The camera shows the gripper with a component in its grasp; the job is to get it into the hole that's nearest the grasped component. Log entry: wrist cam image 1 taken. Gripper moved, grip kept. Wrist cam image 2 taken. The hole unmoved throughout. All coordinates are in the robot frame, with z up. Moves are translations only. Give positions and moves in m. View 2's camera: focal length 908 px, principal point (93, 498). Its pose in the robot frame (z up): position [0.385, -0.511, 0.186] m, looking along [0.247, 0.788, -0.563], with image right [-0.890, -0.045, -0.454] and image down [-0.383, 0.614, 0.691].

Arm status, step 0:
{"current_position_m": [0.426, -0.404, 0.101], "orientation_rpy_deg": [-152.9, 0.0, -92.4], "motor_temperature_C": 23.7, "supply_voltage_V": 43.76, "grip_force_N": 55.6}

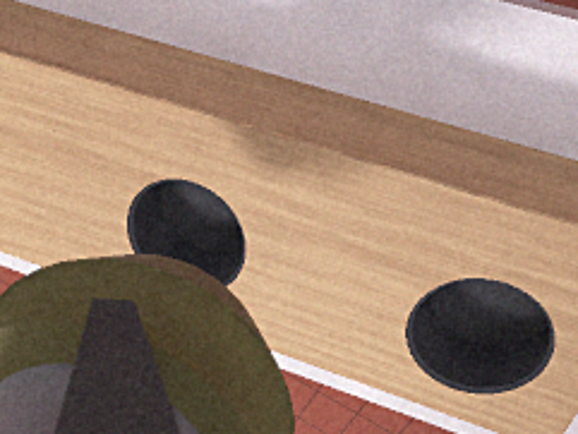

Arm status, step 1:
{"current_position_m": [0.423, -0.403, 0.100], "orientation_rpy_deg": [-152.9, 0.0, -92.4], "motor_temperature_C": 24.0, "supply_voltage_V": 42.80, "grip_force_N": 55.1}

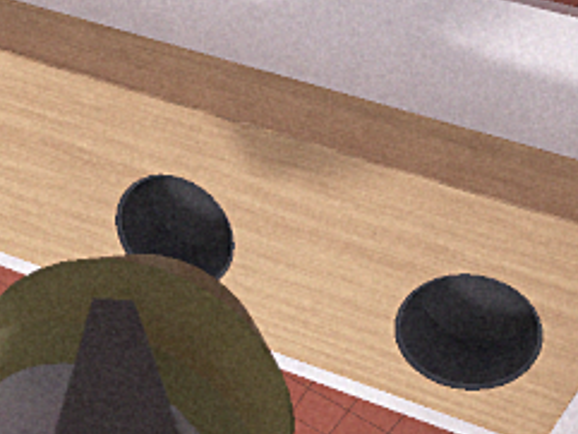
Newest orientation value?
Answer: [-152.9, 0.0, -92.4]
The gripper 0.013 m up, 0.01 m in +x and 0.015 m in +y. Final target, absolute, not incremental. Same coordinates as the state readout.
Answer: [0.433, -0.388, 0.113]
